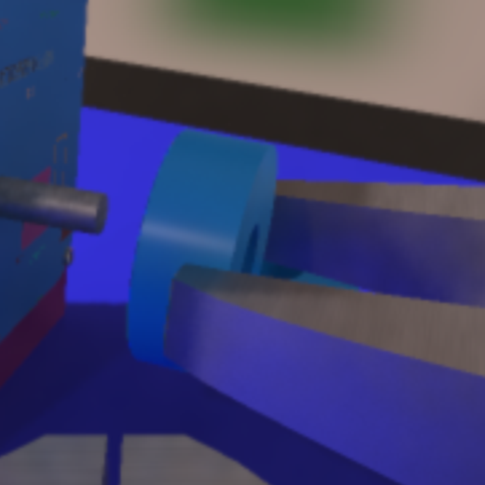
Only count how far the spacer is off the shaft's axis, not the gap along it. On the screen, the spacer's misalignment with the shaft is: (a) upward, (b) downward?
(b) downward
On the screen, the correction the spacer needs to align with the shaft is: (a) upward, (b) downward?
(a) upward
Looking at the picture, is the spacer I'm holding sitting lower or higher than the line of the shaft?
lower
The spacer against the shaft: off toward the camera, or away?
away
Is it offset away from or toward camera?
Away
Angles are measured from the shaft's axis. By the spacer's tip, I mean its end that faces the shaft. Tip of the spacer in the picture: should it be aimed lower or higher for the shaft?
lower
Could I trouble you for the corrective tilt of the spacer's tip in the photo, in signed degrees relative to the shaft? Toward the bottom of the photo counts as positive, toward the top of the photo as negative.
+2.2°
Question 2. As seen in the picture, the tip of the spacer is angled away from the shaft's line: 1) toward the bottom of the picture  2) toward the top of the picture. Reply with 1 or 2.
2
